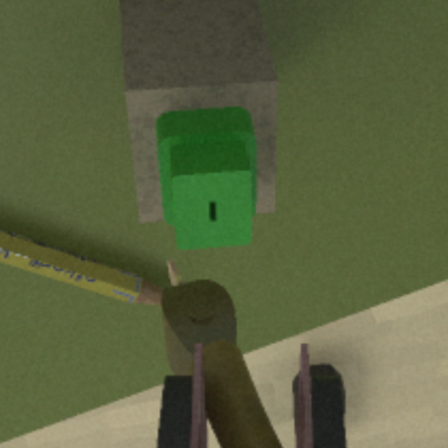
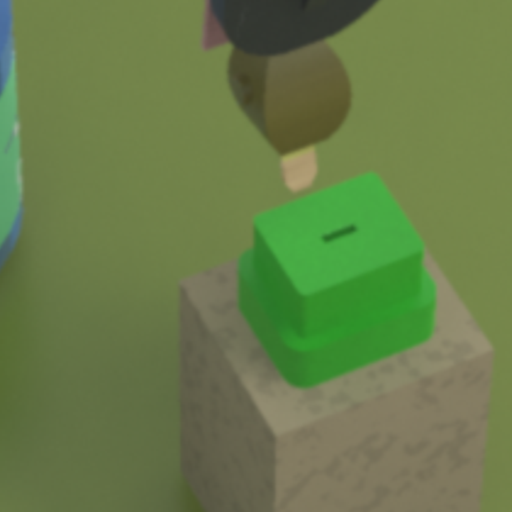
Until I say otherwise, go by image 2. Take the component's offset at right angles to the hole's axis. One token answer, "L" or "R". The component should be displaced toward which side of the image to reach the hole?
R

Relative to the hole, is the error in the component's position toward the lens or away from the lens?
Toward the lens

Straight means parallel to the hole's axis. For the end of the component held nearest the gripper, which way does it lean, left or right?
left

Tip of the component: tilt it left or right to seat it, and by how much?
Left by 6°

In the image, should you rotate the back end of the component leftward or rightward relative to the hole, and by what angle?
Rightward, 6°

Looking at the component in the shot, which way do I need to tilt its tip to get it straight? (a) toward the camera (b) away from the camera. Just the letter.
b
